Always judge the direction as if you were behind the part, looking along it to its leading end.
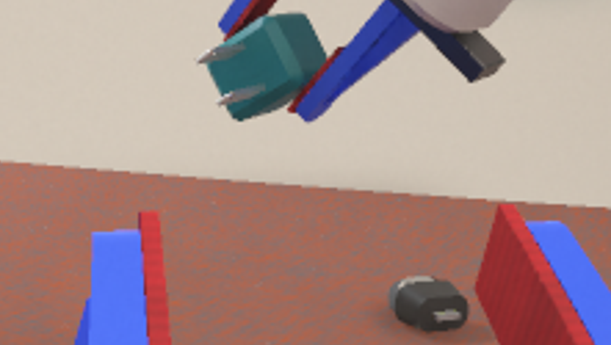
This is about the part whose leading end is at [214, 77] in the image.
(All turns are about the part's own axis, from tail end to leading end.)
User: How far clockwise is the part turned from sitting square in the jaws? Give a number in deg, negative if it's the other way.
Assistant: -18
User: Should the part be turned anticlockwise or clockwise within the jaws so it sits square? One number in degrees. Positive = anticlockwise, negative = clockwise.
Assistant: -18
